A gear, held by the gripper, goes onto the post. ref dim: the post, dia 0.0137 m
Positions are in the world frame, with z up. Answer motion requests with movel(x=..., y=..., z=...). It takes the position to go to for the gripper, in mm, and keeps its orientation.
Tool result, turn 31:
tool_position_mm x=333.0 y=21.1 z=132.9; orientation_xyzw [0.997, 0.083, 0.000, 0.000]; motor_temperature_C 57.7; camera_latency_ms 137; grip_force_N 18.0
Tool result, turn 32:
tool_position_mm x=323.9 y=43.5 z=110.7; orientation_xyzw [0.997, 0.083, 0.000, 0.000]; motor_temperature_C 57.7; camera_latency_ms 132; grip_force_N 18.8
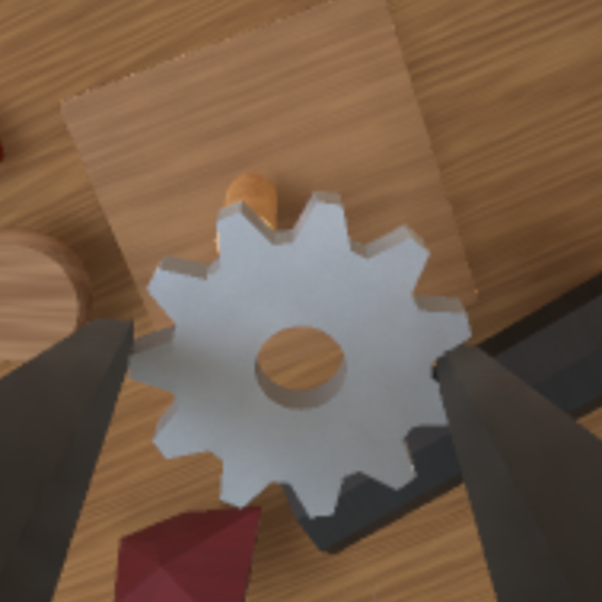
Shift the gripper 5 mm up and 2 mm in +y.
movel(x=323.9, y=45.5, z=115.7)

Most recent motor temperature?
57.7 C

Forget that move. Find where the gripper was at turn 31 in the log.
x=333.0 y=21.1 z=132.9
